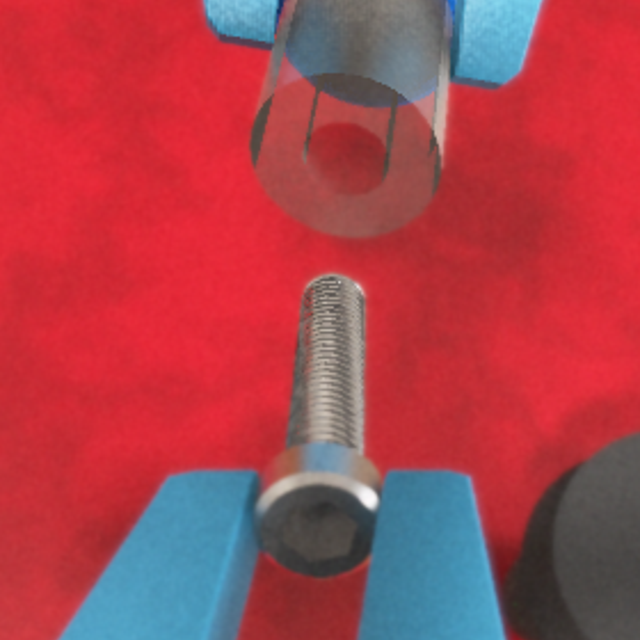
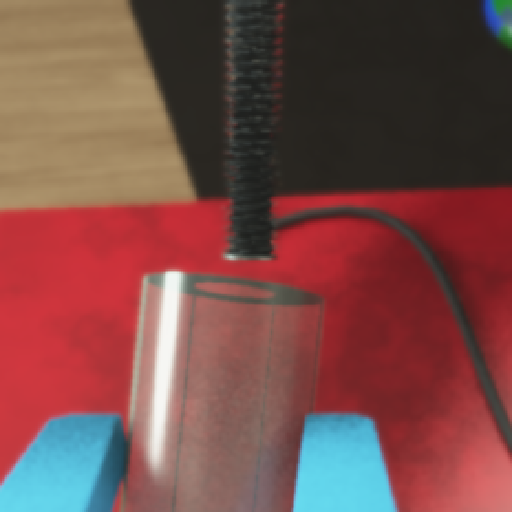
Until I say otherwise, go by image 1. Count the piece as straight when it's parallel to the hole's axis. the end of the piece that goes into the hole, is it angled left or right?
left
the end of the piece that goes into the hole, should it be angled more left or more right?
right
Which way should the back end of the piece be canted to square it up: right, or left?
It should be canted left.
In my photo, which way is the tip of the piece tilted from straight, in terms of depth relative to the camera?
Away from the camera
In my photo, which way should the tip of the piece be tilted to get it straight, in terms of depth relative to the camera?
Toward the camera
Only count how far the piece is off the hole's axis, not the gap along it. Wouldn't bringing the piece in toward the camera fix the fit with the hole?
Yes
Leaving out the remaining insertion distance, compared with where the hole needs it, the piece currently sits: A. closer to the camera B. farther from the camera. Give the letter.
B
